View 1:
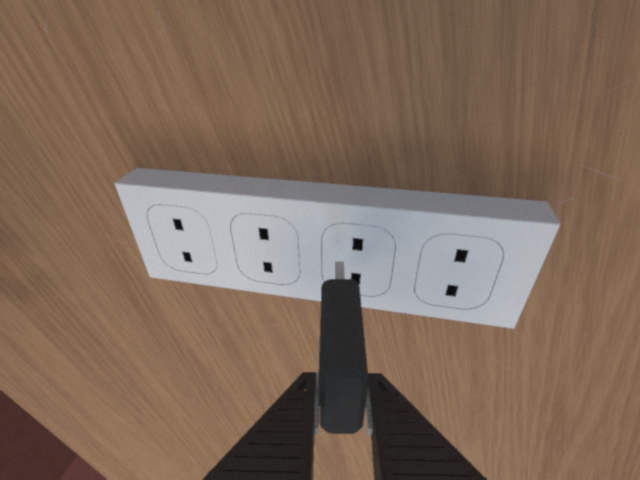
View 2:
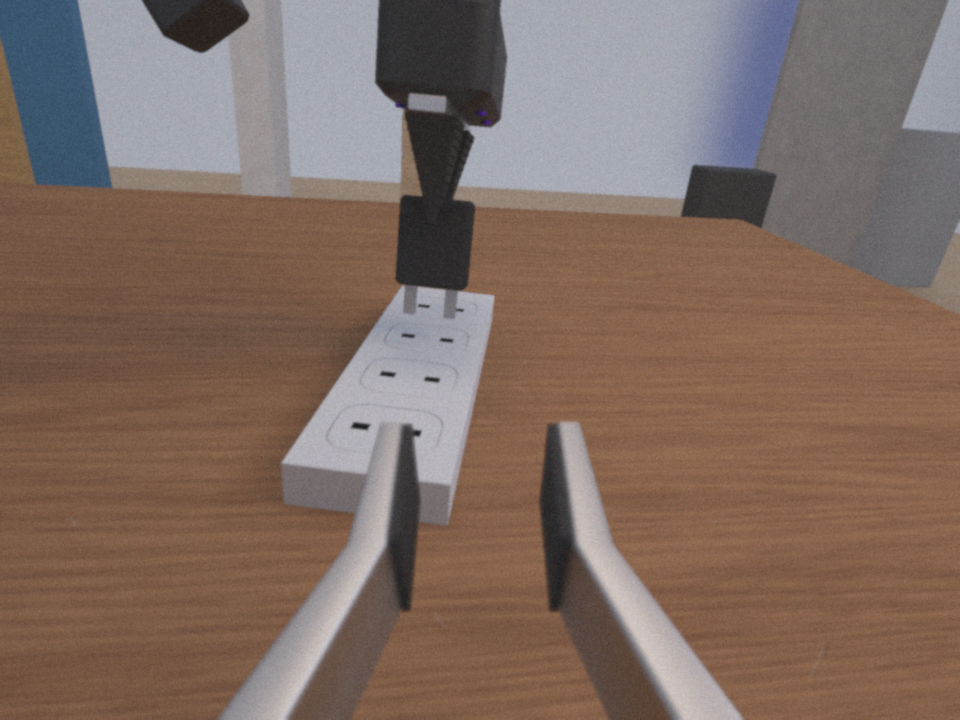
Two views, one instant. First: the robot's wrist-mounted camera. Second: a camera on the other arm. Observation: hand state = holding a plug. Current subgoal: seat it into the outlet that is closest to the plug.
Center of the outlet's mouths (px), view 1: (356, 262)
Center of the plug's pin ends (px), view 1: (338, 283)
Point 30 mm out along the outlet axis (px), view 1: (348, 304)
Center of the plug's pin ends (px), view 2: (429, 315)
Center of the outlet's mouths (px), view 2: (427, 337)
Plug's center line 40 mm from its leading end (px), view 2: (435, 241)
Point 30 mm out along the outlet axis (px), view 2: (429, 287)
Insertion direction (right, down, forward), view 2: [-0.08, 0.90, 0.44]
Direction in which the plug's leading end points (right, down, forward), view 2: [-0.10, 0.96, 0.27]
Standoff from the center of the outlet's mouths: 16 mm
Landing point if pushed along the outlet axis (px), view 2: (427, 342)
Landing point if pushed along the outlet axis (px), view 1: (344, 262)
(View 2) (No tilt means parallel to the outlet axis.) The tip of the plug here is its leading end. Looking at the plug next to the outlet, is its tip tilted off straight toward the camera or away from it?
Its tip is tilted off toward the camera.
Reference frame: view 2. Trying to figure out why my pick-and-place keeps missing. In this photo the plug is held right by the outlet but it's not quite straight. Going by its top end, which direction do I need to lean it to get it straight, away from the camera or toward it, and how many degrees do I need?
Toward the camera, 10.4°
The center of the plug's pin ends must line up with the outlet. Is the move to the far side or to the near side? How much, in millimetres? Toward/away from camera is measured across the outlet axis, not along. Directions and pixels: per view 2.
Far side, 7 mm
